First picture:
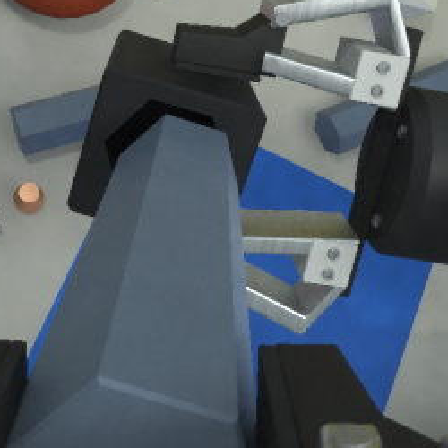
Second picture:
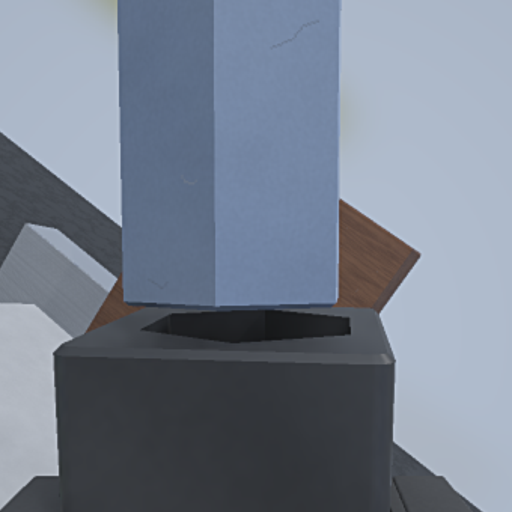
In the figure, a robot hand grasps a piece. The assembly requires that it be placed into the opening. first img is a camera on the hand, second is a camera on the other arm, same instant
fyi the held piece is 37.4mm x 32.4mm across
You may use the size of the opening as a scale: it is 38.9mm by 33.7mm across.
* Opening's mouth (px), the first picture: (165,159)
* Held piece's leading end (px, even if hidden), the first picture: (179,172)
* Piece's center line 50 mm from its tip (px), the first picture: (170,235)
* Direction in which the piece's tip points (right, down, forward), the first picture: [0.04, -0.29, 0.96]
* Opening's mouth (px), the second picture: (251,323)
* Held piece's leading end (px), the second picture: (237,303)
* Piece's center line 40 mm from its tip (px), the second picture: (237,50)
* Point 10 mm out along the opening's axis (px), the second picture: (251,264)
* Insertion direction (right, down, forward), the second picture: [-0.01, 0.99, 0.16]
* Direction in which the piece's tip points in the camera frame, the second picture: [0.00, 0.99, 0.10]
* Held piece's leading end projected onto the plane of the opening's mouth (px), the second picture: (237,327)
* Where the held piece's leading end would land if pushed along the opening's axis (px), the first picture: (179,168)

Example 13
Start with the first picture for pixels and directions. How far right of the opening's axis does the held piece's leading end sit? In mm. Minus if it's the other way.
4.2

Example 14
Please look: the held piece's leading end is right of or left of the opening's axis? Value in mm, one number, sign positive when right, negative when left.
4.2

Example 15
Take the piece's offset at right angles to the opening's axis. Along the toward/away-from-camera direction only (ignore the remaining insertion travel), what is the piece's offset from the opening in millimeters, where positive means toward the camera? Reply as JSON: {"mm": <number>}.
{"mm": -3.1}

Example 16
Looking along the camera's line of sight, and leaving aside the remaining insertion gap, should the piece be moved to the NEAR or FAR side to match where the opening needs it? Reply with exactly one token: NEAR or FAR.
NEAR

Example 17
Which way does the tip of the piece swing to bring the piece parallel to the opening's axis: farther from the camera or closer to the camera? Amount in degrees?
0°
